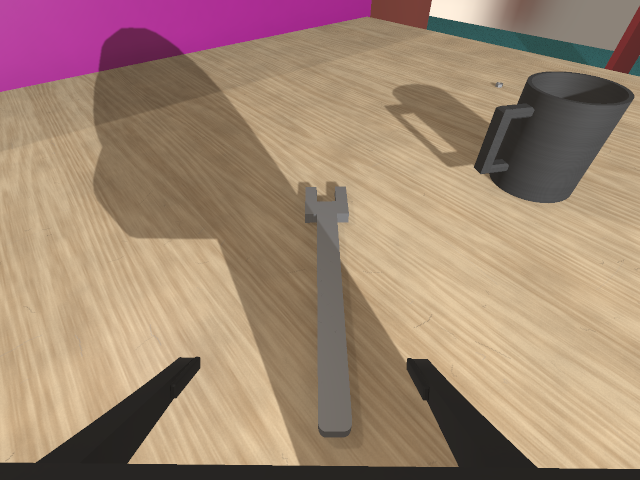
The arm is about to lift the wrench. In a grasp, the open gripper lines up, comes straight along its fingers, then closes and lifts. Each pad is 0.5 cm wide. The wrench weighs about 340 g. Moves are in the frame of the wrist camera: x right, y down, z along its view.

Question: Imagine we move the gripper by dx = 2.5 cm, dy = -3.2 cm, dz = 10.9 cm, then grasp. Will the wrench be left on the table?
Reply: Yes.

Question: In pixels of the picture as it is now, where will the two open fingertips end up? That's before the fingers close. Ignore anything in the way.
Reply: [289, 262] and [401, 263]

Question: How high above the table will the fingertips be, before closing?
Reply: 1.6 cm
